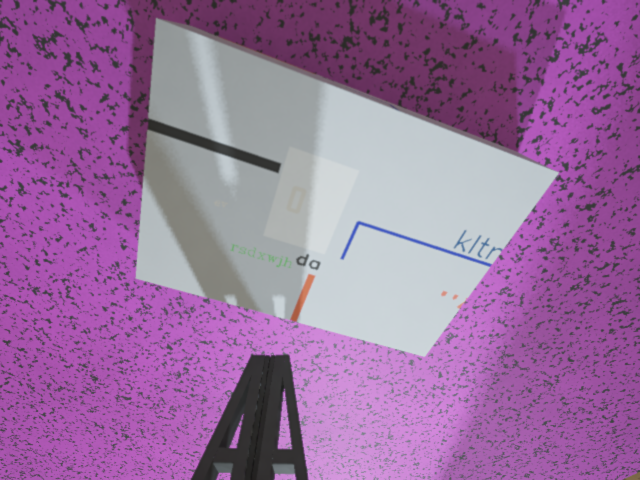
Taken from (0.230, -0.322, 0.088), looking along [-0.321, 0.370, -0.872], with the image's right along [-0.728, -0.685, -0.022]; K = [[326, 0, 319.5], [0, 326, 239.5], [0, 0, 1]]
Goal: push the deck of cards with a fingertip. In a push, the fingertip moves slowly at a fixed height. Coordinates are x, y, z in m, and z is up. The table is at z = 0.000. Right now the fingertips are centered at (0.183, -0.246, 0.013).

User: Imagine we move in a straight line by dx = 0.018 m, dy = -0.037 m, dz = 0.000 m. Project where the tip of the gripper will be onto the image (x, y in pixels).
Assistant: (304, 260)

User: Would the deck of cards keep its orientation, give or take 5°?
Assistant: Yes

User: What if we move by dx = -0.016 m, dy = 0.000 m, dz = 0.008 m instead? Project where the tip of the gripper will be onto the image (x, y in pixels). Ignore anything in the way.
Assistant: (306, 402)
